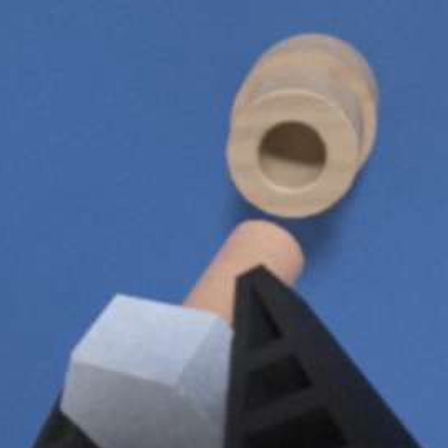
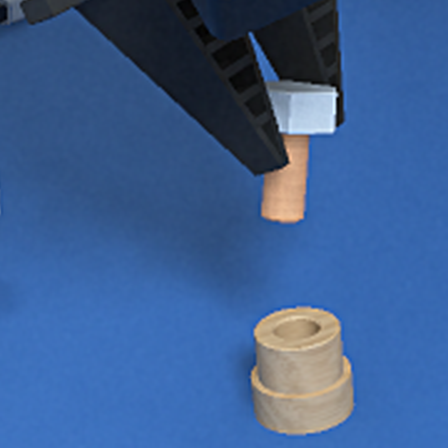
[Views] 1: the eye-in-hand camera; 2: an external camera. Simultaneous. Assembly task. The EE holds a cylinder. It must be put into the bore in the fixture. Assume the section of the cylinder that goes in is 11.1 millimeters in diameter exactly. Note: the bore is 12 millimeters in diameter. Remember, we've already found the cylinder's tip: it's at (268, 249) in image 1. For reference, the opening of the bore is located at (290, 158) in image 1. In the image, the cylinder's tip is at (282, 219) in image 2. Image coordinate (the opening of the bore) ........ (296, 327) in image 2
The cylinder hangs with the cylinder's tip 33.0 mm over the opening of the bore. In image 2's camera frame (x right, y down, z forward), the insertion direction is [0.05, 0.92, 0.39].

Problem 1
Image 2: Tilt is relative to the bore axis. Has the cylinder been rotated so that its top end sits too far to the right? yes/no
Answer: yes

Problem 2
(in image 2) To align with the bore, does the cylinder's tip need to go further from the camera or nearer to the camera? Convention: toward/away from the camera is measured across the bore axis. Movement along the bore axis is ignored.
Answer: Further

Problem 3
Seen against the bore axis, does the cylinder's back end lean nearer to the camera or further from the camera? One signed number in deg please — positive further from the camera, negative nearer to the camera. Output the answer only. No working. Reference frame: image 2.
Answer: 16
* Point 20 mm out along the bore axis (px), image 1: (272, 210)
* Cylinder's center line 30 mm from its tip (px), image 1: (167, 406)
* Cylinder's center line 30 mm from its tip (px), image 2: (290, 105)
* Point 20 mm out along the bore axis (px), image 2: (290, 261)
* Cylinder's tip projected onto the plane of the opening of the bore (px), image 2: (292, 330)
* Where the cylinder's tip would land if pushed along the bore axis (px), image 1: (300, 154)
